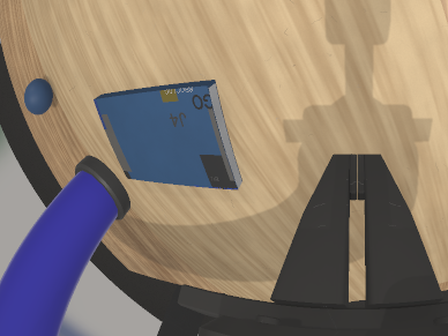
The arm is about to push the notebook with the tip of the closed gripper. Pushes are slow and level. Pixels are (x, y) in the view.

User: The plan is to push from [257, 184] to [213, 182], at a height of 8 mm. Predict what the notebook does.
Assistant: It slides, and turns clockwise by about 10° (seen from above).
